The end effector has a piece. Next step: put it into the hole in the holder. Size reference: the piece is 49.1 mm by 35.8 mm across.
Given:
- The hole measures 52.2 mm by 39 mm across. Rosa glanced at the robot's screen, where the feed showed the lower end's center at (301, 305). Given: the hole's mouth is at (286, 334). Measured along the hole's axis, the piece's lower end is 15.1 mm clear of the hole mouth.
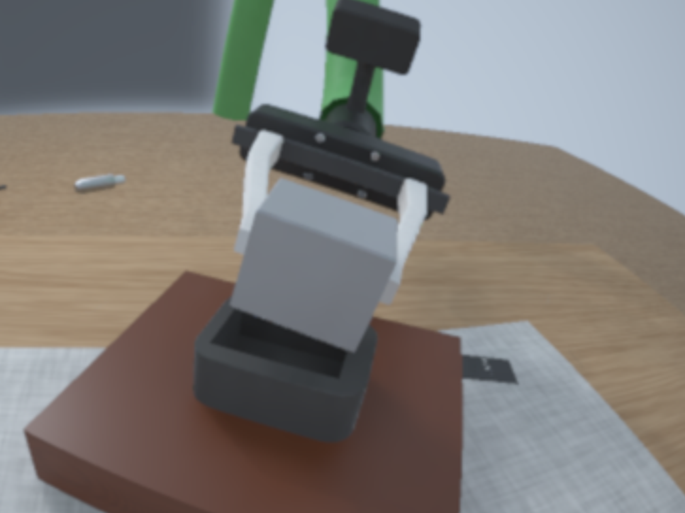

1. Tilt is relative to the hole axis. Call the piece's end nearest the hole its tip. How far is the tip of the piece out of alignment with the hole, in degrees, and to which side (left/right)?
10 degrees, left
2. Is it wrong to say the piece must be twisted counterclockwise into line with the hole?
Yes
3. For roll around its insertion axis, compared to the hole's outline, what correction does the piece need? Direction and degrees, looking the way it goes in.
Clockwise 3°
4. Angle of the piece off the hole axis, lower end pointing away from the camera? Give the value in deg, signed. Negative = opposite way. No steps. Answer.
3
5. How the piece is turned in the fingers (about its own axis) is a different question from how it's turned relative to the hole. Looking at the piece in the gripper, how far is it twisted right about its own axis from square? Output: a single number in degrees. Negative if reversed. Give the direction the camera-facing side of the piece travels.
-2
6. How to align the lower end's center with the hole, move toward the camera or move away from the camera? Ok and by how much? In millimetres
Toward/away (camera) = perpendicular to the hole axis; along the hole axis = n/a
0.6 mm away
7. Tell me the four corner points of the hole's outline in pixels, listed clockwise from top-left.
(243, 296), (355, 324), (339, 379), (209, 343)
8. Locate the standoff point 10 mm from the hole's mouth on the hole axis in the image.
(289, 313)
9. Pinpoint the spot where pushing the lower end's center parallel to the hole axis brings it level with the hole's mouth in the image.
(295, 336)
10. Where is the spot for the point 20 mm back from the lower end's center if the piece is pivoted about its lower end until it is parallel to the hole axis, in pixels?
(308, 260)
